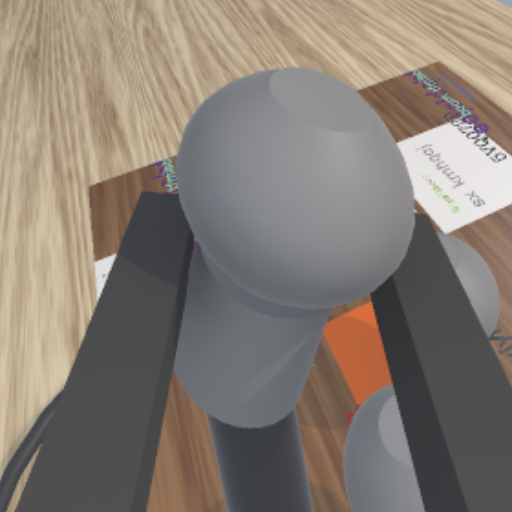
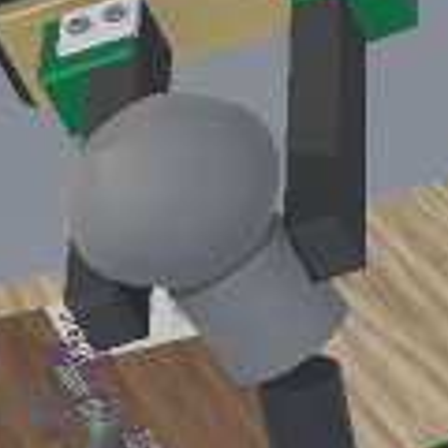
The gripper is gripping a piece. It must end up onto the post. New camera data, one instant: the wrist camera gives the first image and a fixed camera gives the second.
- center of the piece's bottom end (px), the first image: (237, 350)
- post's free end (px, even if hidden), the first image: (243, 365)
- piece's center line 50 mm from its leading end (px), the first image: (316, 109)
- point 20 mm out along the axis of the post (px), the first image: (225, 275)
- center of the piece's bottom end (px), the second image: (293, 342)
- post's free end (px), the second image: (296, 372)
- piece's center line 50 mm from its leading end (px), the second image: (131, 134)
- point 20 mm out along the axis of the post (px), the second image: (277, 276)
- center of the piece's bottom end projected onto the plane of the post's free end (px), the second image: (298, 368)
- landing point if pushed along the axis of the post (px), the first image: (242, 375)
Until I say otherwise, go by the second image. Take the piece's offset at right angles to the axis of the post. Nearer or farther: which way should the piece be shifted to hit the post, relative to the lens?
Nearer
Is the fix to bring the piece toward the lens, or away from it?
Toward the lens, 2 mm.
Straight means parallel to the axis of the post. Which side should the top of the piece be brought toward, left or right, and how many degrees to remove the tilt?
Right, 25°
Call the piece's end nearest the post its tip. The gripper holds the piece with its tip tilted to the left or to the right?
The tip is tilted to the right.
